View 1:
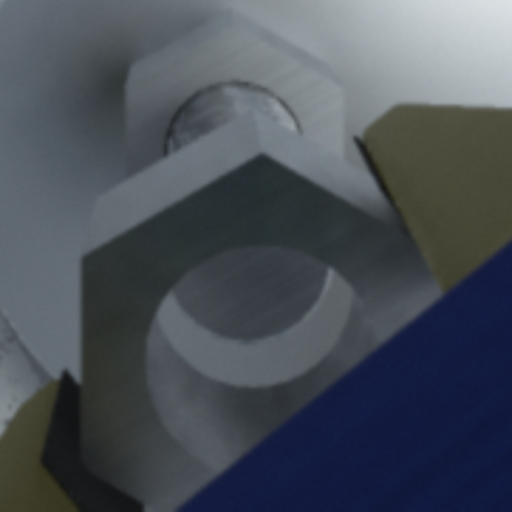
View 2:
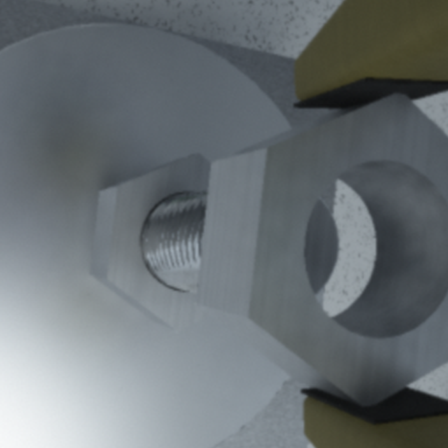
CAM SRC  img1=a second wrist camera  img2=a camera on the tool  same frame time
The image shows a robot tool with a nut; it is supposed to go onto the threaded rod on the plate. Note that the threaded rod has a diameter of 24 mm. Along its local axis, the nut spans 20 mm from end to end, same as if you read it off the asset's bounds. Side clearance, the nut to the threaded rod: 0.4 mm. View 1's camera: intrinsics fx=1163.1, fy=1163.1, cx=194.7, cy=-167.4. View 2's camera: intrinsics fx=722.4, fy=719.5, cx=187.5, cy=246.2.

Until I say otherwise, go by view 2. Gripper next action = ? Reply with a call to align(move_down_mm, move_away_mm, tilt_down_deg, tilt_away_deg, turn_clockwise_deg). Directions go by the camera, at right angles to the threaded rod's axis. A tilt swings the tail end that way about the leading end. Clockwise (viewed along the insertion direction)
align(-0.2, 0.0, 0, 0, 0)
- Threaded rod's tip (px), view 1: (247, 258)
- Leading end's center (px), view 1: (252, 286)
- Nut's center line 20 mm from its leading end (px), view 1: (262, 360)
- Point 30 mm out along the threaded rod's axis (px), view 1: (260, 361)
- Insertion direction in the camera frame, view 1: [0.00, 0.00, 1.00]
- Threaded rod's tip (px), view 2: (284, 244)
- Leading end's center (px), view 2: (311, 246)
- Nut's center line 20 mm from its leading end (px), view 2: (382, 249)
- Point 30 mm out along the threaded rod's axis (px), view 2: (382, 247)
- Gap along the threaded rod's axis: 10.0 mm
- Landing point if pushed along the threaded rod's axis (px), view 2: (284, 246)
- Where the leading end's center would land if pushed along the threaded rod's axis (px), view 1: (249, 257)
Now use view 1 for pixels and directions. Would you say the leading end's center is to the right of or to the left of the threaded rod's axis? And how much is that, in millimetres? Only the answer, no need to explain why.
Right, 0.2 mm
